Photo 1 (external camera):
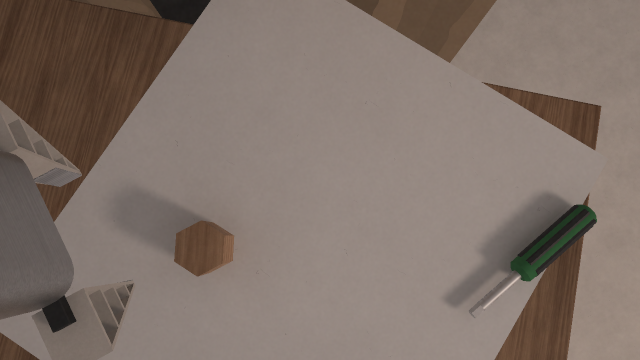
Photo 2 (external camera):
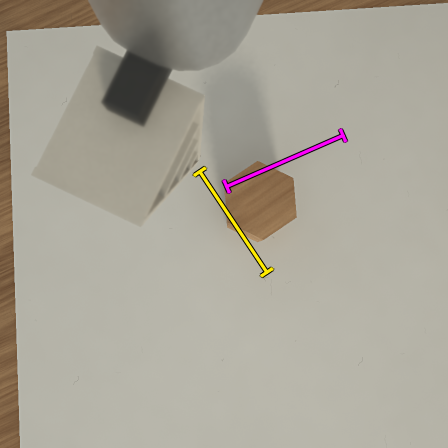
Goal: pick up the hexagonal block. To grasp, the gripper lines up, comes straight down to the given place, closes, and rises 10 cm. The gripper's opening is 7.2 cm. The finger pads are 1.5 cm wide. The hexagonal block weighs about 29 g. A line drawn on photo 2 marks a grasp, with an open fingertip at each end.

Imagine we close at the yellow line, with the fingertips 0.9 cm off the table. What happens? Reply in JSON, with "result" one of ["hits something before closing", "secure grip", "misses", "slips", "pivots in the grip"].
{"result": "secure grip"}

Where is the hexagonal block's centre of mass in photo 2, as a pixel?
(257, 204)
